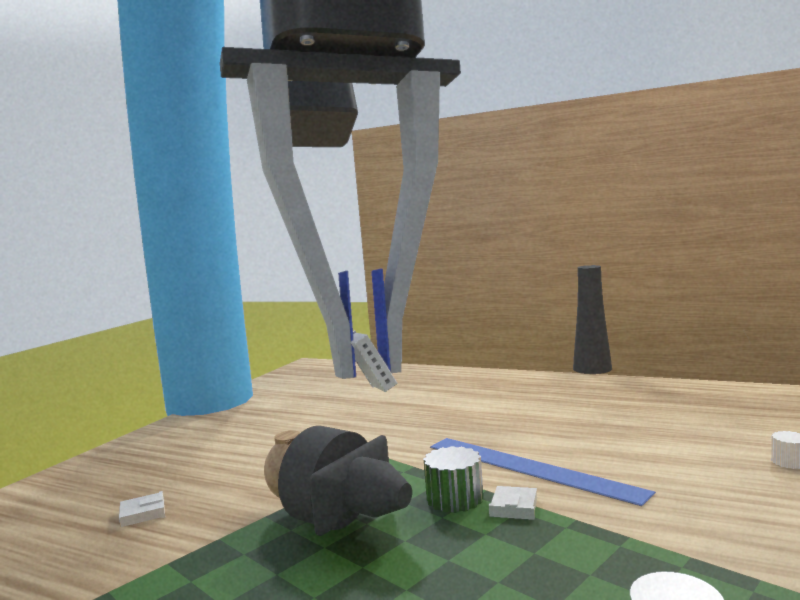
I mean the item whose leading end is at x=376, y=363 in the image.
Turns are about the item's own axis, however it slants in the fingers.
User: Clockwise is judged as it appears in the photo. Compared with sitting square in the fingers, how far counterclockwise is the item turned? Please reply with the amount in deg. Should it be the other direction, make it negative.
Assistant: +28
